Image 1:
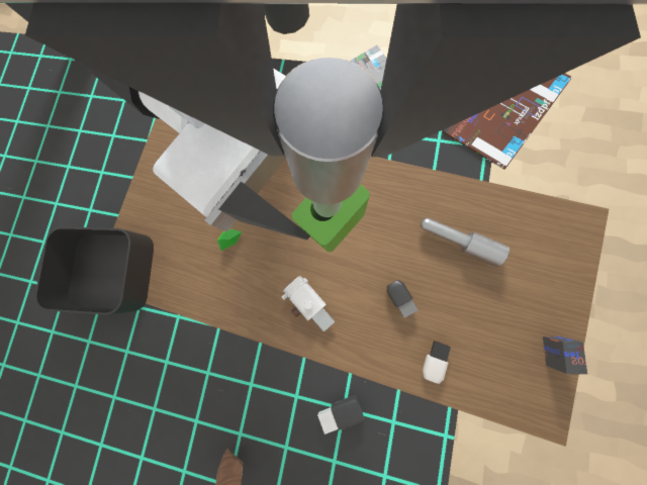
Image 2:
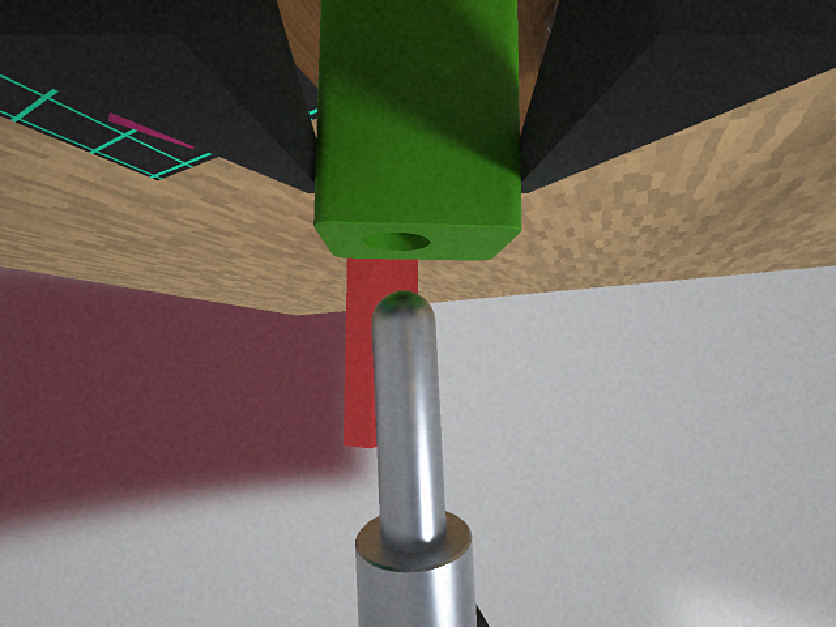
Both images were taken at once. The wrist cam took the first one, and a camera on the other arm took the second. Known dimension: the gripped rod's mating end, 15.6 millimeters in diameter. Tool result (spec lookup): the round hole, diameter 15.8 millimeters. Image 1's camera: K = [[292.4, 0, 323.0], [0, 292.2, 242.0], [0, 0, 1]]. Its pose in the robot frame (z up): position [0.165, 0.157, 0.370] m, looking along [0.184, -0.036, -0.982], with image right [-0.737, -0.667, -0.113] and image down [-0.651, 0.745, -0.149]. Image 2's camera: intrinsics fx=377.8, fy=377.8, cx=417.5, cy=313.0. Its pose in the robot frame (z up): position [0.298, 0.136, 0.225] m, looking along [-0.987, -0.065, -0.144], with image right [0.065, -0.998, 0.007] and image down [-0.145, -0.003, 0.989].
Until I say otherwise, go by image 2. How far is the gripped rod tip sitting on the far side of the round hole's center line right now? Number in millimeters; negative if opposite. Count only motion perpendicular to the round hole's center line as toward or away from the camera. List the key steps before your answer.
Image 2: tip at (402, 291), round hole at (396, 242)
Image 1: tip at (327, 206), round hole at (322, 208)
Let g be the gap along the axis, d the offset away from image 2's camera, and s the offset to the right in image 2
s ≈ 1.4 mm
In image 2 it looks 11.6 mm out along the axis: 0.96 g + 0.28 d = 11.6
In image 1 it looks 0.4 mm out along the axis: 0.24 g - 0.85 d + 0.47 s = 0.4
Solving: g = 11.1 mm, d = 3.4 mm
=> 3.4
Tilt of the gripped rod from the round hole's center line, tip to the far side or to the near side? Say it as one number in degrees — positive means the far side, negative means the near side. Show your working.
If it were straight, the gripped rod would be seen about 81° from end-on
It's seen about 84° from end-on
Its tail end leans 84 - 81 = 3° to the far side, so its tip points to the near side
=> -3
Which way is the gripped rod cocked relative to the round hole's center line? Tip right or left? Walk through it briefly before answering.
Tip at (402, 291)
50 mm back along its center line: (412, 500)
If it were straight, that would be at (400, 505)
The difference has a component of 12.2 px right
At about 4.28 px/mm, that's 12.2 / 4.28 = 2.9 mm
Its tail end leans asin(2.9 / 50) = 3° that way, so its tip points left
=> Left
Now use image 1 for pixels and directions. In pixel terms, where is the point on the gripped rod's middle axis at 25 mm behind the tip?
(327, 194)
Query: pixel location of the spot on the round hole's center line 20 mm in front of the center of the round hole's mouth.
(319, 200)
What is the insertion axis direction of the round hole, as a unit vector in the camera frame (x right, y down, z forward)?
[0.08, 0.11, 0.99]
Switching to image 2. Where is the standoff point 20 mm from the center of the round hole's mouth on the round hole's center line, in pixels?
(395, 326)
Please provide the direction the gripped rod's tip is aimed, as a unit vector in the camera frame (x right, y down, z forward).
[-0.05, -1.00, 0.05]
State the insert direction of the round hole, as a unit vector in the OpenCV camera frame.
[0.01, -1.00, 0.09]
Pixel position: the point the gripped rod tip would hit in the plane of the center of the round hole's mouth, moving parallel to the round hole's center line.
(402, 246)
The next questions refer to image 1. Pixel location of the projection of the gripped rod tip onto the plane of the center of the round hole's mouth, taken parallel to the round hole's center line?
(328, 210)
